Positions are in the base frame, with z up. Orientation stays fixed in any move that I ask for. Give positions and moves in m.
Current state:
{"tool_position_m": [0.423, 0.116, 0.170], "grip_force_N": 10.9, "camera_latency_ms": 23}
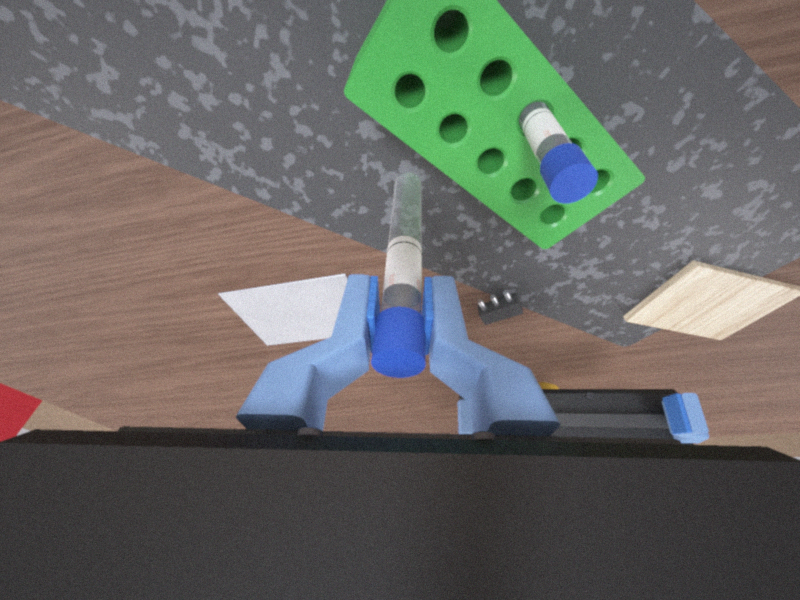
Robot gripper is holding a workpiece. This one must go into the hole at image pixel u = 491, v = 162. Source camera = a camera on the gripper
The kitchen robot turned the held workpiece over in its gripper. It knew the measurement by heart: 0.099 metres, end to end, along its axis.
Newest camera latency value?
23 ms

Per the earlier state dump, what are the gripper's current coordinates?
[0.423, 0.116, 0.170]
